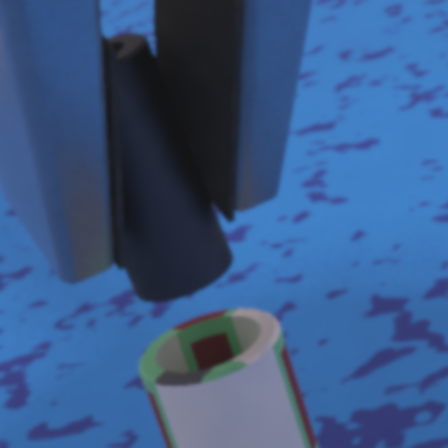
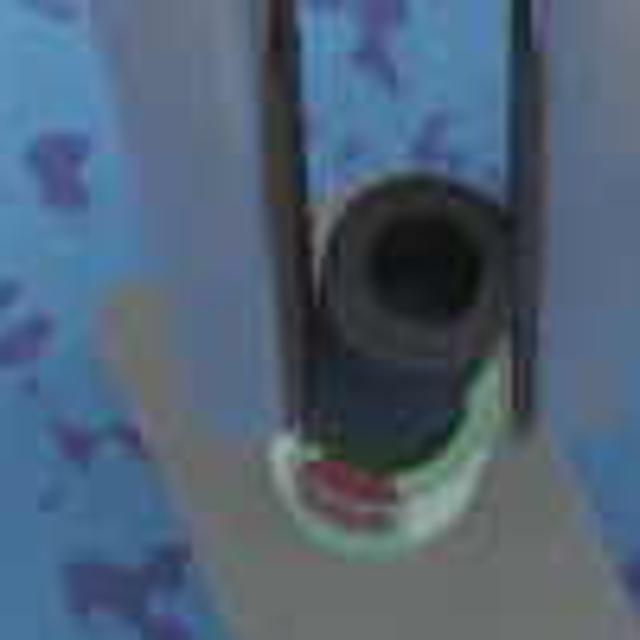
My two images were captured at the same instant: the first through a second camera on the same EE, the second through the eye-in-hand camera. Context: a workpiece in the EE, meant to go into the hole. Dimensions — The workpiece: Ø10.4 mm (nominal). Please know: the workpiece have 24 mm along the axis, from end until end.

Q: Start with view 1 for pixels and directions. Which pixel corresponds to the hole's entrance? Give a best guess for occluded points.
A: (207, 343)
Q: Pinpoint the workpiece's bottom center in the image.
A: (184, 274)
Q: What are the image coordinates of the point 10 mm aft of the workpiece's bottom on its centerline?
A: (148, 186)
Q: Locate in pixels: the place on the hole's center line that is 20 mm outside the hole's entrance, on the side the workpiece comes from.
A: (147, 164)
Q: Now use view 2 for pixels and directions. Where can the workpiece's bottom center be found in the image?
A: (386, 364)
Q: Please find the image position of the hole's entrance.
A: (383, 389)
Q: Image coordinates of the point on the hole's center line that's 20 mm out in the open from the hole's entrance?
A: (390, 320)
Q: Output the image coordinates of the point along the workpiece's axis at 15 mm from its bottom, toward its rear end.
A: (409, 309)
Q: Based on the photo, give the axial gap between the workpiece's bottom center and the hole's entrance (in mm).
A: 8.0 mm
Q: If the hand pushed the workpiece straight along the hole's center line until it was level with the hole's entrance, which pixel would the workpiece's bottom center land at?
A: (383, 389)
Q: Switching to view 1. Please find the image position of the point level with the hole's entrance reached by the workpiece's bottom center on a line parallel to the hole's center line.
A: (207, 343)
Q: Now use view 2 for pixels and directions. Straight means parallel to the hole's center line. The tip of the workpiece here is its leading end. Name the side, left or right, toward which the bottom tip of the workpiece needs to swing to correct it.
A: right
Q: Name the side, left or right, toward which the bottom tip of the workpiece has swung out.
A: left
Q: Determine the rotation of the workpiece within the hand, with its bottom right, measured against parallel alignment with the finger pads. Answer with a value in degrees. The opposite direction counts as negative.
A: -6
